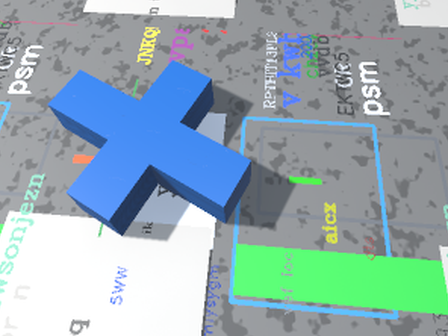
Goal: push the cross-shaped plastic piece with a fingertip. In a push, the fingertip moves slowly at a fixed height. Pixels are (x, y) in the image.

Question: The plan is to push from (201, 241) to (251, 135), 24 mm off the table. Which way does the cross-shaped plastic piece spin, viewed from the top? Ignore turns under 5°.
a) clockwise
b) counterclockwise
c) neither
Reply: b
